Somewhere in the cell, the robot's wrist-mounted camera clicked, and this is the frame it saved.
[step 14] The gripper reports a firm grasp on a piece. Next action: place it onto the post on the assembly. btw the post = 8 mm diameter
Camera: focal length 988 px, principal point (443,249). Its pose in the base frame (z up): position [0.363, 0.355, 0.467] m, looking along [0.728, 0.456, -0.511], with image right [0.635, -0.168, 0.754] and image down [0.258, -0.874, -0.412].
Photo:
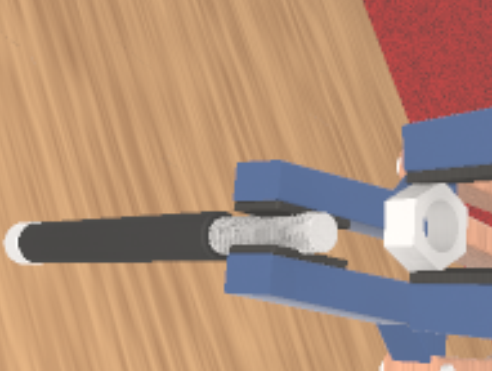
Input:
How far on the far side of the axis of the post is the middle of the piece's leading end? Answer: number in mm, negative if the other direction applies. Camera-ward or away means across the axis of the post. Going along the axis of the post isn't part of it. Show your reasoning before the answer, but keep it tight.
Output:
Leading end at (410,227), post at (323,232)
Gap along the axis ≈ 28.1 mm
Pushed straight on, it lands at (298,232)
Its miss has a component of 25.4 px nearer to the camera
Scale that way ≈ 4.05 px/mm
Offset = 25.4 / 4.05 = 6.3 mm
=> -6.3

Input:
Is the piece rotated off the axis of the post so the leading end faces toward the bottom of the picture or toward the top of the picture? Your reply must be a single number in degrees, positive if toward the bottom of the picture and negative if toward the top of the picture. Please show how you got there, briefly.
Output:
Leading end at (410,227)
10 mm back along its center line: (456,225)
If it were straight, that would be at (456,226)
The difference has a component of 0.9 px toward the top of the picture
At about 6.3 px/mm, that's 0.9 / 6.3 = 0.1 mm
Its back end leans asin(0.1 / 10) = 1° that way, so its leading end points toward the bottom of the picture
=> 1

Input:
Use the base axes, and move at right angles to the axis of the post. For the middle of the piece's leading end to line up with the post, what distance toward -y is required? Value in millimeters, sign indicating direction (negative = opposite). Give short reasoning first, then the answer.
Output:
Move toward the bottom of the picture ≈ 0.2 mm, along [0.30, -0.87, -0.40]
Move further from the camera ≈ 6.3 mm, along [0.95, 0.27, 0.12]
y: 0.2 × -0.87 + 6.3 × 0.27 = 1.5 mm
=> -1.5

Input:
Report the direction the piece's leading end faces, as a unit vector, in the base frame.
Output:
[0.00, 0.40, -0.92]

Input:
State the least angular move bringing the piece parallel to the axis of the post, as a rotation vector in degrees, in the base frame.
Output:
[1, 0, 0]

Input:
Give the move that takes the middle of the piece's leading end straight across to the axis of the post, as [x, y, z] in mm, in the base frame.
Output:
[6.1, 1.5, 0.7]
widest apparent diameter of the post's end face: 41 px
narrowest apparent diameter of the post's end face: 30 px
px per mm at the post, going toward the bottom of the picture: 5.3
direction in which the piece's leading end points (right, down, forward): [-0.76, 0.03, 0.65]
